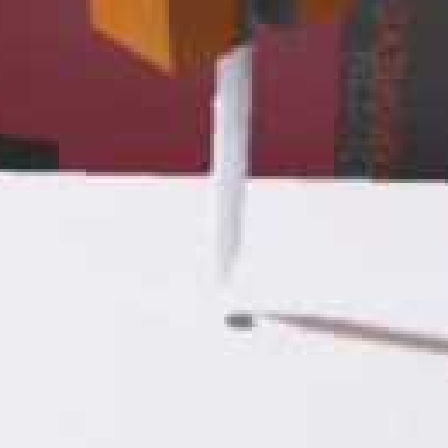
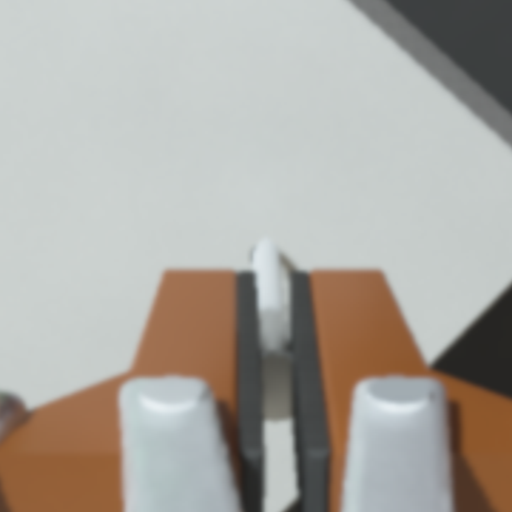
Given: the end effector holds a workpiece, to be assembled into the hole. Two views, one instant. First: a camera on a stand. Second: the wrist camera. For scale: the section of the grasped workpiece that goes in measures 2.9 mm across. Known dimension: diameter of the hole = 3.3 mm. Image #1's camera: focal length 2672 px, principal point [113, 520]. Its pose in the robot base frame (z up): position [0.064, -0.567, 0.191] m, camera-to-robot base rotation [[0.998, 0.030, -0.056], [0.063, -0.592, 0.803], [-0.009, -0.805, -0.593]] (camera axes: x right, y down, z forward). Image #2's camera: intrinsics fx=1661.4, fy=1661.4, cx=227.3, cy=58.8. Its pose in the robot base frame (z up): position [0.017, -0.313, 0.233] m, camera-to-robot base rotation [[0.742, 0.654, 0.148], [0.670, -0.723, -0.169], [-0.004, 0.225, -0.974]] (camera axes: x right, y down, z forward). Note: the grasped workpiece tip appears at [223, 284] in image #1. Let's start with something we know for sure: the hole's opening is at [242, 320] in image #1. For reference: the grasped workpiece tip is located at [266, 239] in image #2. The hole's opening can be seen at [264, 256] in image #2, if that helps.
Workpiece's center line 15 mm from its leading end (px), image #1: [230, 142]
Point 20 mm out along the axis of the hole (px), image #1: [247, 127]
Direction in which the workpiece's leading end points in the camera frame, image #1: [-0.02, 0.79, 0.61]
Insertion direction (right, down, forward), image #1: [0.01, 0.81, 0.59]
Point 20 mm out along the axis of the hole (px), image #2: [268, 325]
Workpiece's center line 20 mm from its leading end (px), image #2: [270, 314]
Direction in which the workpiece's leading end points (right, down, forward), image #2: [0.00, -0.26, 0.97]
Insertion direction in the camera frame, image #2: [0.00, -0.22, 0.97]
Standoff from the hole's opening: 3 mm
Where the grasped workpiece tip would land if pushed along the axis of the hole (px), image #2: [265, 231]
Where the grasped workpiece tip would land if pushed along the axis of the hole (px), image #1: [223, 307]

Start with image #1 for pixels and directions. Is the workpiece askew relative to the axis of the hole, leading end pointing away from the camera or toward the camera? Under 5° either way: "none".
none

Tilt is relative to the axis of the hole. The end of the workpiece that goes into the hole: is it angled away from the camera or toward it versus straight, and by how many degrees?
Away from the camera, 2°

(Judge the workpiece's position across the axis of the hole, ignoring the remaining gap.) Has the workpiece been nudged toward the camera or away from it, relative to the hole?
Away from it

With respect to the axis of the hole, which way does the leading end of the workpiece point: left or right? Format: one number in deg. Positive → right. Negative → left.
-2

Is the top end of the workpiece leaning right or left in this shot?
Right.

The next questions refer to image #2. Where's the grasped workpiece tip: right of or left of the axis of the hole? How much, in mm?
0 mm
